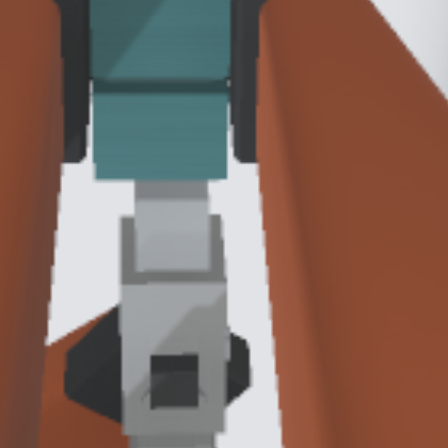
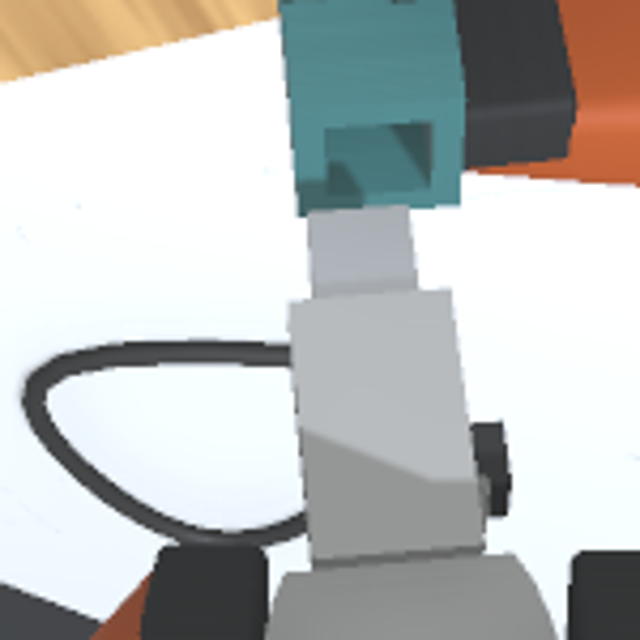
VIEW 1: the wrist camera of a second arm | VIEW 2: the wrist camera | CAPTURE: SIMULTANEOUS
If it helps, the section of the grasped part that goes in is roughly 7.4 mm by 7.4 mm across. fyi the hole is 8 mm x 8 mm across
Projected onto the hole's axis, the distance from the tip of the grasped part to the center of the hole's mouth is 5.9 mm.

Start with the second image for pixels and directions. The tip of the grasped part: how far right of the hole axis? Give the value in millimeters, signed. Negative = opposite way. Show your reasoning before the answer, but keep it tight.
Leading end at [357, 237], hole at [379, 159]
Gap along the axis ≈ 5.9 mm
Pushed straight in, it lands at [350, 172]
Its miss has a component of 29.6 px left
Scale that way ≈ 13.4 px/mm
Offset = 29.6 / 13.4 = 2.2 mm
=> -2.2

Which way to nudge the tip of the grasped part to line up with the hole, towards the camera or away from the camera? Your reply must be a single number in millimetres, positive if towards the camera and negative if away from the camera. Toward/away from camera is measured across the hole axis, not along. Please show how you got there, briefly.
The second image: leading end at [357, 237], hole at [379, 159]
The first image: leading end at [171, 179], hole at [159, 142]
Let g be the gap along the axis, d the offset away from the second image's camera, and s the offset to the right in the second image
s ≈ -2.2 mm
In the second image it looks 5.3 mm out along the axis: 0.79 g + 0.62 d + 0.01 s = 5.3
In the first image it looks 1.2 mm across the axis (right is positive): 1.0 d - 0.05 s = 1.2
Solving: g = 5.9 mm, d = 1.1 mm
=> +1.1

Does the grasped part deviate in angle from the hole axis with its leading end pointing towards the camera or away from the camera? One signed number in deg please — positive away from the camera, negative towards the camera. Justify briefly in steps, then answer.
If it were straight, the grasped part would be seen about 54° from end-on
It's seen about 55° from end-on
Its tail end leans 55 - 54 = 1° away from the camera, so its leading end points towards the camera
=> -1

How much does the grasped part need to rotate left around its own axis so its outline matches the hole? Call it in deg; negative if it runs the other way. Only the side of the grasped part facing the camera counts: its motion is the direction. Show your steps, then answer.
Across its leading end, its midline runs from [307, 241] to [407, 233]
Matched to the hole, that would run from [307, 241] to [407, 233]
So it's rolled about 0°
=> 0

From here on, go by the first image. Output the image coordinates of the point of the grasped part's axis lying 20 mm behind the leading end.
[172, 332]

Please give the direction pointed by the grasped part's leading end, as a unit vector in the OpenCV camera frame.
[-0.01, -0.87, -0.48]

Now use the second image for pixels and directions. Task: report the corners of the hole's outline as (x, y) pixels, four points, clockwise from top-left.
[324, 128], [433, 120], [431, 189], [326, 197]

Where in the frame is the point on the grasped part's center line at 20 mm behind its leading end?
[385, 473]

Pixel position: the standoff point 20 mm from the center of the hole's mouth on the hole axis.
[405, 388]

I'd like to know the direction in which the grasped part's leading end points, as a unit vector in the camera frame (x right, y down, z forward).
[-0.11, -0.92, 0.38]

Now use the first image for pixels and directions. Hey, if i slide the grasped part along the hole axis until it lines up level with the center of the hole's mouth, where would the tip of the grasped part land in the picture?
[171, 130]
